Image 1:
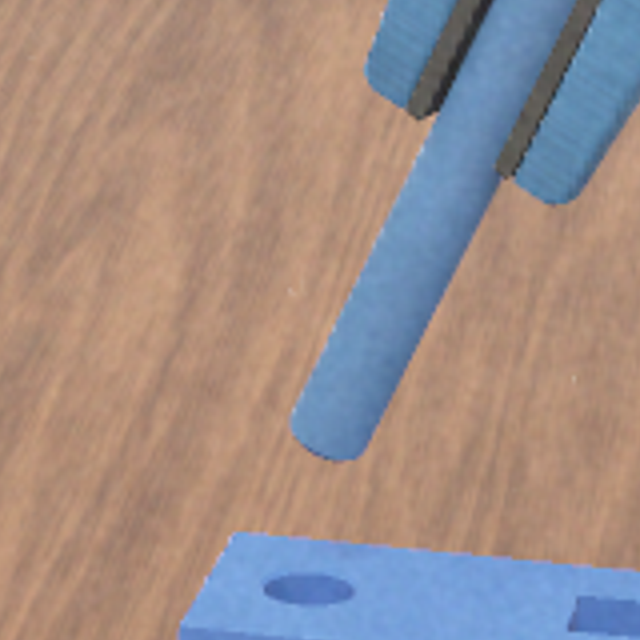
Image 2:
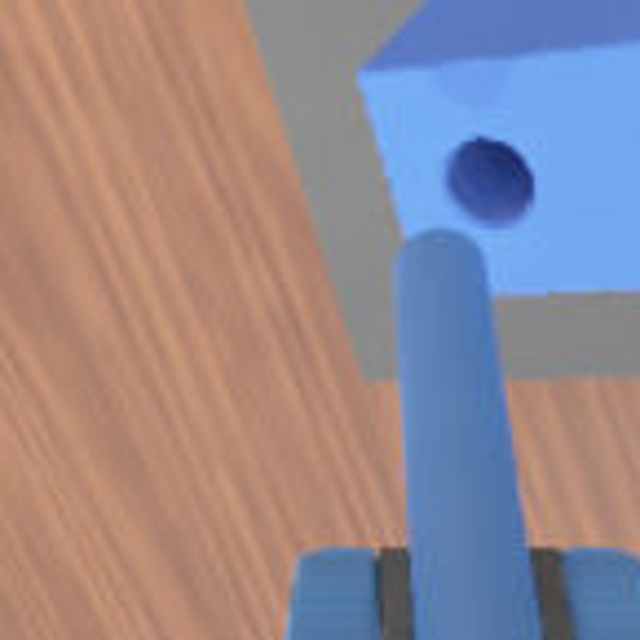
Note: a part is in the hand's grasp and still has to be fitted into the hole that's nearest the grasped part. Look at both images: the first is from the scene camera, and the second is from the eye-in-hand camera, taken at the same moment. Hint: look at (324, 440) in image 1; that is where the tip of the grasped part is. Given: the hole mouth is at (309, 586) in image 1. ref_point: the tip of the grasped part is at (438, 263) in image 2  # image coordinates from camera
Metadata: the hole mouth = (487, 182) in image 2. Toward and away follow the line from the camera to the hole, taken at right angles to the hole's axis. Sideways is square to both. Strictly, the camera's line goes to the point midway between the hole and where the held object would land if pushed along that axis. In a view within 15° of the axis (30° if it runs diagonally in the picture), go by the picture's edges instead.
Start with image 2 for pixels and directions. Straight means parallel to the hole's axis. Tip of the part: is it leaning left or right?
Left.

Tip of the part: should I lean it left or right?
Right.

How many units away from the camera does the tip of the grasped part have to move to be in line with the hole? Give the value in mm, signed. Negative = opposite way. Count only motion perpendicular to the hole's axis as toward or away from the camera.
1

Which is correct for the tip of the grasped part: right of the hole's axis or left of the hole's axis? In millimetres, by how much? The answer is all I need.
1 mm right

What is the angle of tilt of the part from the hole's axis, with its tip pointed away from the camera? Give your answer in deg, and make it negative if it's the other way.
12

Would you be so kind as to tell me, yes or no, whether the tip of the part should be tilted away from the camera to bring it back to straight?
No
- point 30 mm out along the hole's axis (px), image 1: (321, 319)
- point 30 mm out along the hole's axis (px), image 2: (376, 338)
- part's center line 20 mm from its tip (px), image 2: (452, 392)
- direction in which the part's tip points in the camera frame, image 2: [0.00, -0.42, 0.91]
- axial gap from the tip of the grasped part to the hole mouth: 17 mm
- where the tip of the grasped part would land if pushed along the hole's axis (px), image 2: (495, 182)
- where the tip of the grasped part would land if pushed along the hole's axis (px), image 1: (317, 587)

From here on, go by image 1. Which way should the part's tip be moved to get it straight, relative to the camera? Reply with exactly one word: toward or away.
toward

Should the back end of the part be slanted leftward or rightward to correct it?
It should be slanted leftward.

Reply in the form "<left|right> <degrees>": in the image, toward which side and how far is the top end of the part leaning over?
right 21
